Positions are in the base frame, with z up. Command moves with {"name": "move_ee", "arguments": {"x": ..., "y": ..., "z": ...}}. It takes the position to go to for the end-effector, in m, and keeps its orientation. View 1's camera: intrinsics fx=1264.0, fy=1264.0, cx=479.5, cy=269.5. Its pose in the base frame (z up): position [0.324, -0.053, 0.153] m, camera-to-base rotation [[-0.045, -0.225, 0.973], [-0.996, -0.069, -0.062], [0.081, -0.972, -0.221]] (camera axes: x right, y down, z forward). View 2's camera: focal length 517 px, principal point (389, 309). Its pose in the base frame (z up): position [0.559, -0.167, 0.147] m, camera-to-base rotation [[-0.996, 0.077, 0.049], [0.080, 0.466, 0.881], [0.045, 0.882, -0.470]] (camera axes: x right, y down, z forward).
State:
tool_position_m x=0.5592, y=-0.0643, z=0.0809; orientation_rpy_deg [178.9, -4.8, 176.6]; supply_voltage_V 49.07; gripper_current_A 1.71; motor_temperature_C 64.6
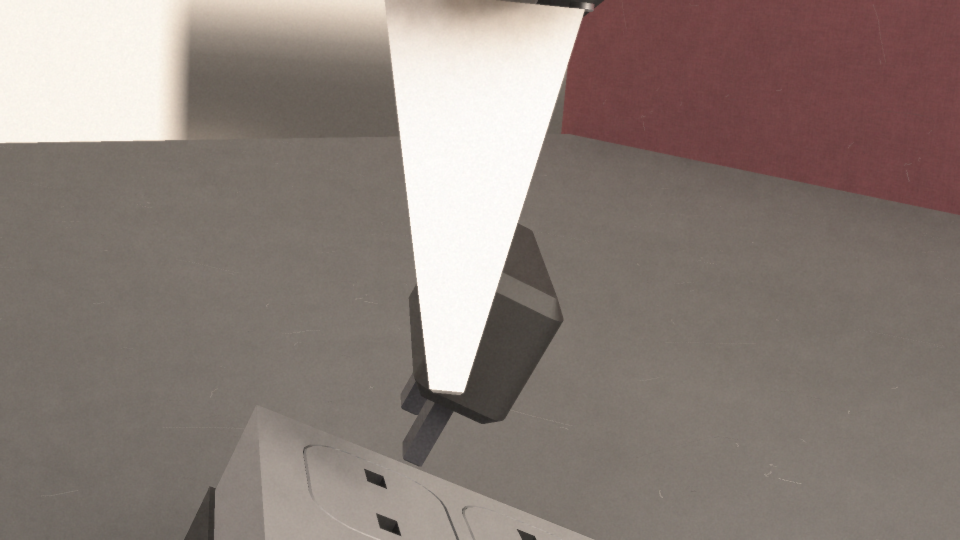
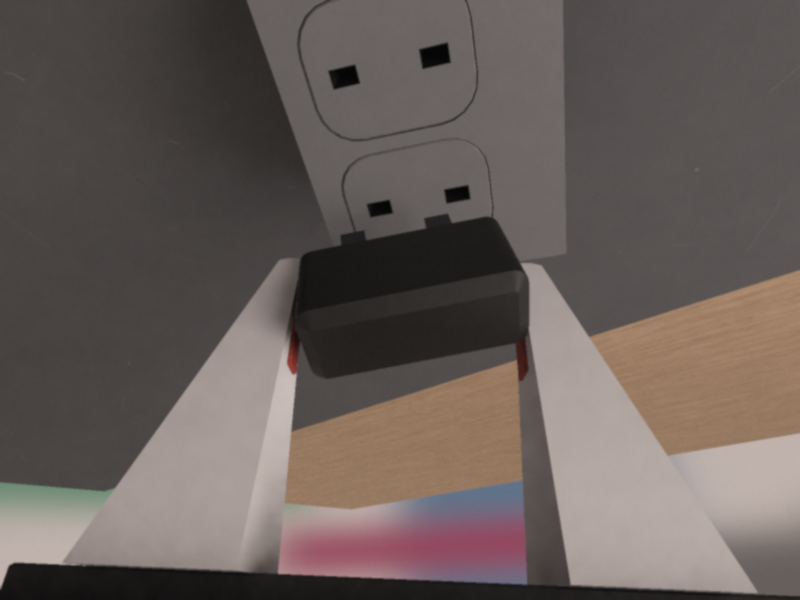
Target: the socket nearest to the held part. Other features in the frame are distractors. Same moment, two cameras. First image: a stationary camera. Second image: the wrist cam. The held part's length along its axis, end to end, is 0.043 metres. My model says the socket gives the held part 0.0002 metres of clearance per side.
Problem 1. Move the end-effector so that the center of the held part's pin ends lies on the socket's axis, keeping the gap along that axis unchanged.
{"name": "move_ee", "arguments": {"x": 0.5532, "y": -0.0648, "z": 0.0810}}

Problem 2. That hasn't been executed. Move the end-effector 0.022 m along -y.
{"name": "move_ee", "arguments": {"x": 0.5592, "y": -0.0863, "z": 0.0809}}
